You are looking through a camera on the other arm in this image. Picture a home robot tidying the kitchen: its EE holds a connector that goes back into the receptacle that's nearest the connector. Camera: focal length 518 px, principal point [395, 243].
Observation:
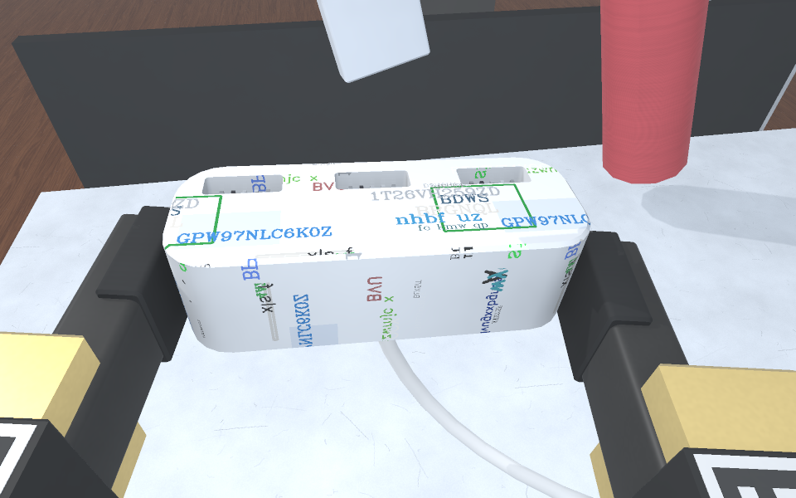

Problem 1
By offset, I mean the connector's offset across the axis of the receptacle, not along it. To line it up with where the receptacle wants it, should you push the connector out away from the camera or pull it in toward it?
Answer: Push out
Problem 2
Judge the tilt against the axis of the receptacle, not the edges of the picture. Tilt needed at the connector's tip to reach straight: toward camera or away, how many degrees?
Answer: Away, 5°
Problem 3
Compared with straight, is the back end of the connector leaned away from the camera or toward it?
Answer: Away from the camera
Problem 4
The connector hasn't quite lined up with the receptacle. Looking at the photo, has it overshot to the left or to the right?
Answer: It has overshot to the right.
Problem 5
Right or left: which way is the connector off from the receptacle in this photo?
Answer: It's off to the right.
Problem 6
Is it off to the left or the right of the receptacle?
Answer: right
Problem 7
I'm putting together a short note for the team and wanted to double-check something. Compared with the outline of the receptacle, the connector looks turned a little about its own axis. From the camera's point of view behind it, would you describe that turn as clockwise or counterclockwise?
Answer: Counterclockwise
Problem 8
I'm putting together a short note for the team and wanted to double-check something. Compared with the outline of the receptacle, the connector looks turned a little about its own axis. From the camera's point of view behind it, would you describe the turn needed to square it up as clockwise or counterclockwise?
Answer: Clockwise
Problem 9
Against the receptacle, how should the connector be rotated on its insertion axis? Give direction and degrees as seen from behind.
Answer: Clockwise 10°
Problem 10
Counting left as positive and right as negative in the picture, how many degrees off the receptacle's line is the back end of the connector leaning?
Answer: 17°
